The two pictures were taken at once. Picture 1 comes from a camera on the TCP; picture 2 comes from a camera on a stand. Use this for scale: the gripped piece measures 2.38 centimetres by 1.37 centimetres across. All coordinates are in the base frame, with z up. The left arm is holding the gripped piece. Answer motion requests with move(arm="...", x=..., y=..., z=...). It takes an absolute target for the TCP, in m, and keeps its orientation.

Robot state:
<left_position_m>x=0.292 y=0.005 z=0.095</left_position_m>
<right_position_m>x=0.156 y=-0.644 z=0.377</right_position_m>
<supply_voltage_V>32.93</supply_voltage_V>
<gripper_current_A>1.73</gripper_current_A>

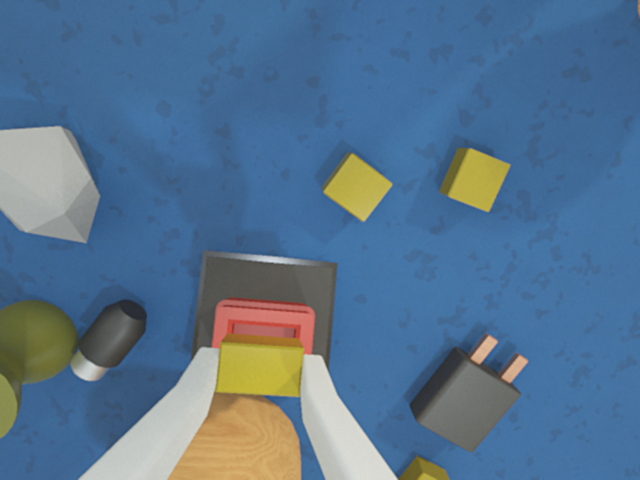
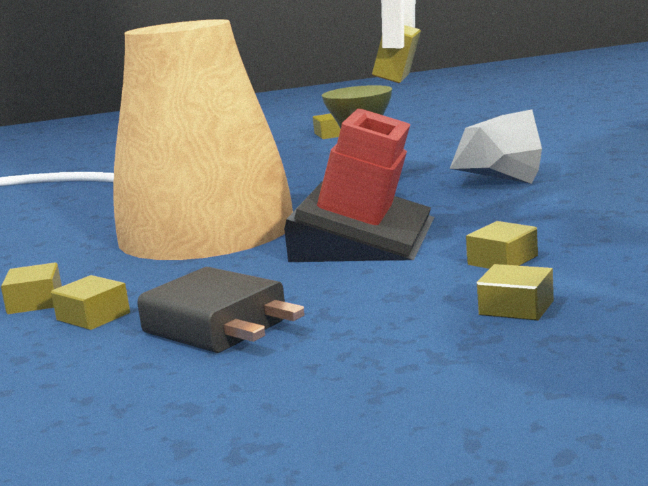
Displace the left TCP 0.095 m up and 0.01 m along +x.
move(arm="left", x=0.302, y=0.005, z=0.190)
